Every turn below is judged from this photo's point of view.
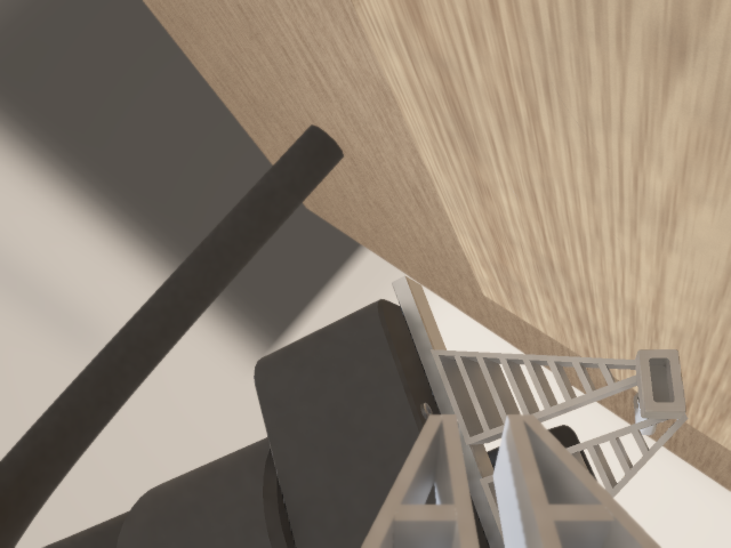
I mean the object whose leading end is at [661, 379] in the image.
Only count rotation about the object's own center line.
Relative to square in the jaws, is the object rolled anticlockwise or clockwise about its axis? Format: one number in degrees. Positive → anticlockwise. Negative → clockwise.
-22

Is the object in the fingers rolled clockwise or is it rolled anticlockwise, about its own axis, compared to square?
clockwise

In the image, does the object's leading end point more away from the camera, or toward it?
toward
